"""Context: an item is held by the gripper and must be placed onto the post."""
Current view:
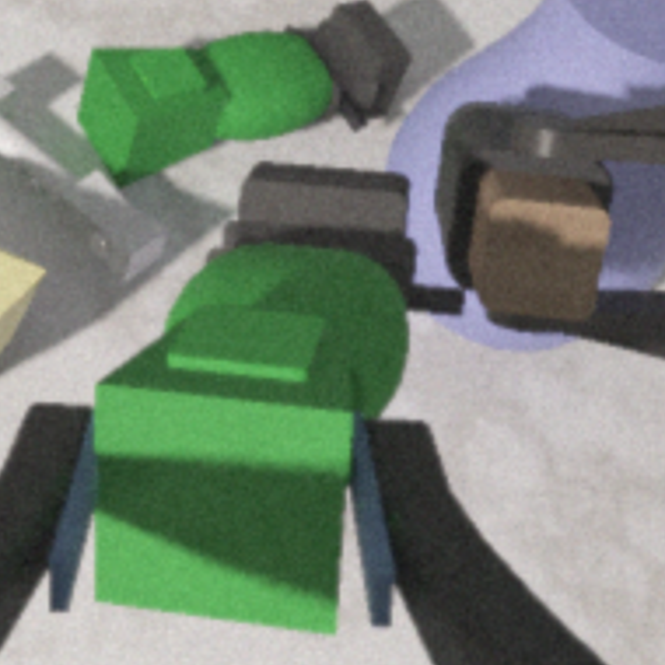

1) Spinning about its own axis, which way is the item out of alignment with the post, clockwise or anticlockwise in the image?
It's out anticlockwise.
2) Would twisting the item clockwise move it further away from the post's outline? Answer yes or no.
No
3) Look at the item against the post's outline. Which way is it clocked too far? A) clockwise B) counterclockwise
B
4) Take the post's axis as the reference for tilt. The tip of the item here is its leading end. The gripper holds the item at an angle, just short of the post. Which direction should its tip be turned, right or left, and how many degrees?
Left, 6.4 degrees
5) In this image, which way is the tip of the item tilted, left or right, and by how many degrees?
Right, 6.4 degrees
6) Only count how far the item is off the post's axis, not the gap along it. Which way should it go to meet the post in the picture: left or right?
Right
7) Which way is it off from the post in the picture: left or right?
Left
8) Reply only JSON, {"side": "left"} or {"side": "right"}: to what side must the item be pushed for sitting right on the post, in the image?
{"side": "right"}
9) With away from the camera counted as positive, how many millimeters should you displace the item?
9.1 mm
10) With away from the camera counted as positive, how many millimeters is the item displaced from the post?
-9.1 mm
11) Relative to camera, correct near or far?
Far
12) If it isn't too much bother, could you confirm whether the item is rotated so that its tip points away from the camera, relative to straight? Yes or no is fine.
No
